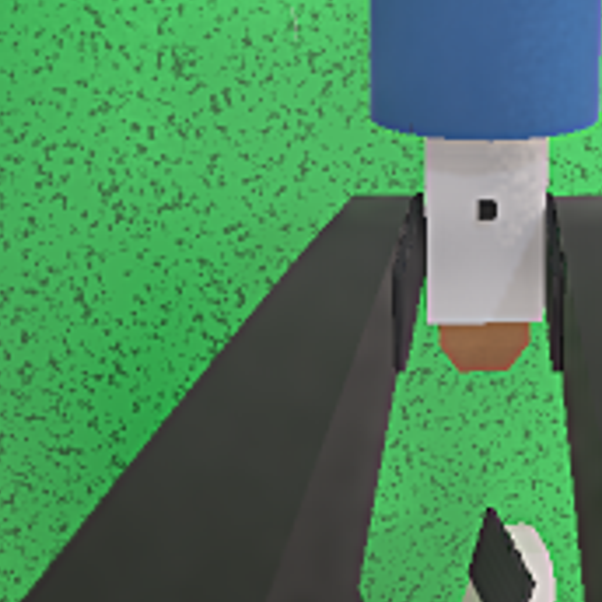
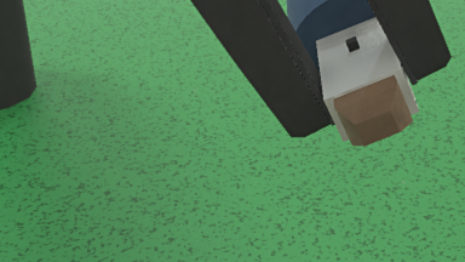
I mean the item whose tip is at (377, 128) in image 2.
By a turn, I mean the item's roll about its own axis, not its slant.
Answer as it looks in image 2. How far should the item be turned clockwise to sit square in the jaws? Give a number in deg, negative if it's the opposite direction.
-5.0
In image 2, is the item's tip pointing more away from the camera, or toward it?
Toward
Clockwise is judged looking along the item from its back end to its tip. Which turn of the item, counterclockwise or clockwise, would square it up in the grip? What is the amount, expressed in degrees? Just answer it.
Clockwise, 5.0°
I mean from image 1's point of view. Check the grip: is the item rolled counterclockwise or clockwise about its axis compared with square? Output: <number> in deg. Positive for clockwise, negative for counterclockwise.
-5.0
